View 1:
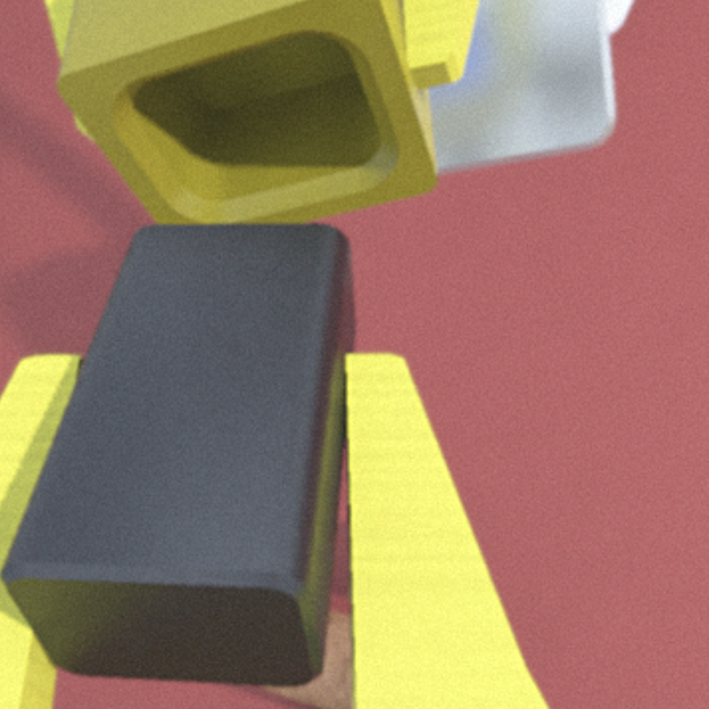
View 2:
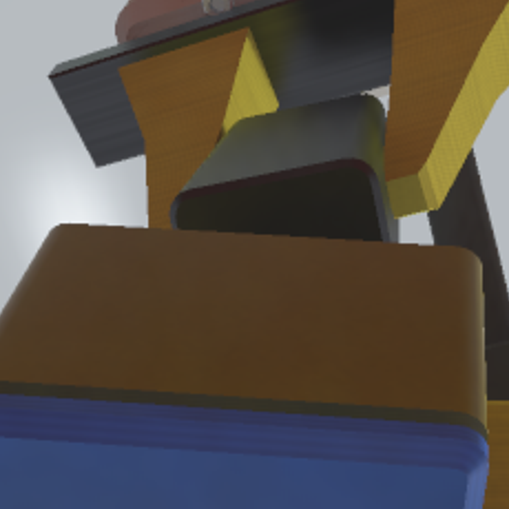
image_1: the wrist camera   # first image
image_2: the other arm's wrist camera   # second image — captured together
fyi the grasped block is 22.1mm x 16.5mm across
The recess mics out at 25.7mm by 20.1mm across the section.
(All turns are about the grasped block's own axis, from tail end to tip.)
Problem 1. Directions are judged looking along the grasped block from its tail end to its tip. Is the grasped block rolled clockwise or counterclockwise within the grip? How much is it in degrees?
Counterclockwise, 5 degrees
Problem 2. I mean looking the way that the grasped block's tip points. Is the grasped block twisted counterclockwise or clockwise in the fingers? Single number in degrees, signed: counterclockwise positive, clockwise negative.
5
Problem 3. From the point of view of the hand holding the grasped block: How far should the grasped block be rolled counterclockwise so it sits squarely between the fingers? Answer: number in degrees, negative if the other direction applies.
-5
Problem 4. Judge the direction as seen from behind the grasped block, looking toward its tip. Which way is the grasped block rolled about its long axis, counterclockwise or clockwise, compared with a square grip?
Counterclockwise
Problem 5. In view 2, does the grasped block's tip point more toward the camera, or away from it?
Toward
